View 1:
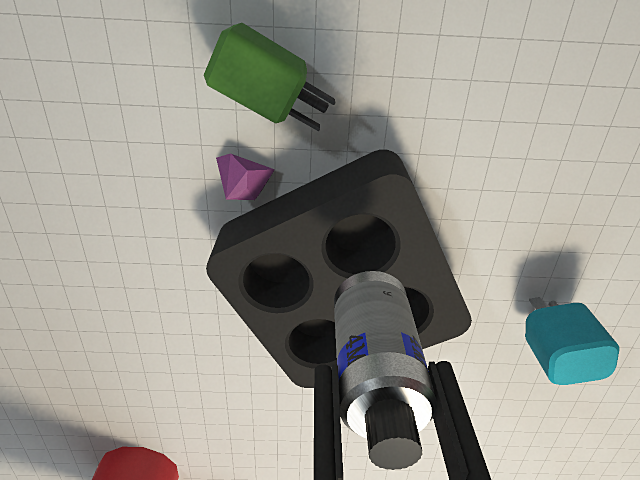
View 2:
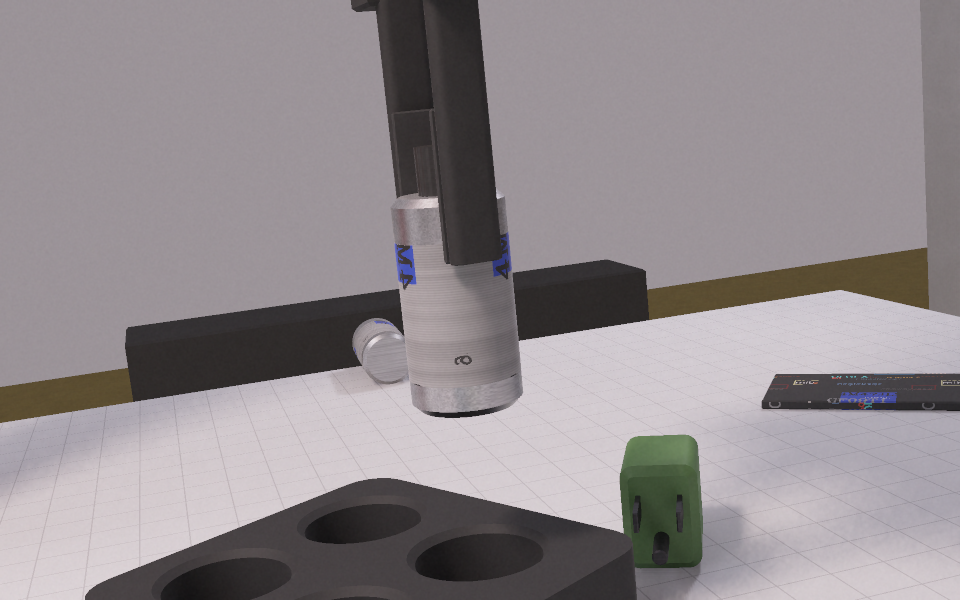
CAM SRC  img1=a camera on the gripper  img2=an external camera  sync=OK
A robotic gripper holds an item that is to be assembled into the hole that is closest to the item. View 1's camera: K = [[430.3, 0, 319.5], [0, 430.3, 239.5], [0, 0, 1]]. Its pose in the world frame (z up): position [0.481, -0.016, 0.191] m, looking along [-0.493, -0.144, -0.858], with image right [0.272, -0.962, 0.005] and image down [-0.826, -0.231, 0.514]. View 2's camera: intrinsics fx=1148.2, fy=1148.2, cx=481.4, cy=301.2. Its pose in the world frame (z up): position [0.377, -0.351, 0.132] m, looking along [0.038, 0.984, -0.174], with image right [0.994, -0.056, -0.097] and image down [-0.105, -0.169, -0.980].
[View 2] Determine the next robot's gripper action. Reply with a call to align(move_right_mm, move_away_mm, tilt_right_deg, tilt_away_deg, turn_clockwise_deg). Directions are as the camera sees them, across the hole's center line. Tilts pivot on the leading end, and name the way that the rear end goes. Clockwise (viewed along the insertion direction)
align(-1.3, -0.4, 0, 0, 0)
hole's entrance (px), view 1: (360, 247)
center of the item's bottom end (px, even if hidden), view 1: (369, 297)
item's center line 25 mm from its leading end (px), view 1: (377, 342)
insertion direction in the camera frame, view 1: [0.00, -0.51, 0.86]
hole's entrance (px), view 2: (478, 550)
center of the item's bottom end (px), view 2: (468, 404)
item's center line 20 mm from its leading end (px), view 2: (460, 328)
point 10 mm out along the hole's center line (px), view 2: (474, 514)
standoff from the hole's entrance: 39.7 mm
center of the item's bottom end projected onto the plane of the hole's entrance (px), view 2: (483, 549)
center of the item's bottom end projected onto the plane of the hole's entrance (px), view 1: (361, 245)
